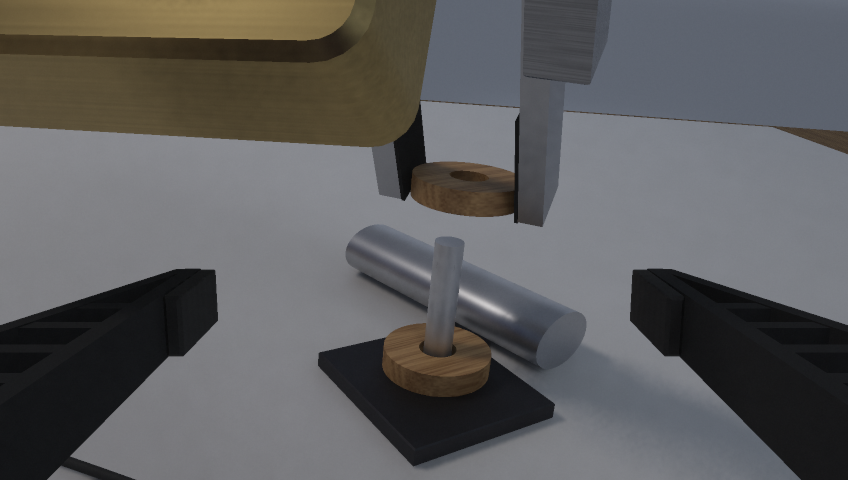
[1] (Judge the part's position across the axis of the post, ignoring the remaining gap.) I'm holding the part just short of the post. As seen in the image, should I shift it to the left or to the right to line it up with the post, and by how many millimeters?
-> To the left, 4.0 mm
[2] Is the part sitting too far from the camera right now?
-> Yes
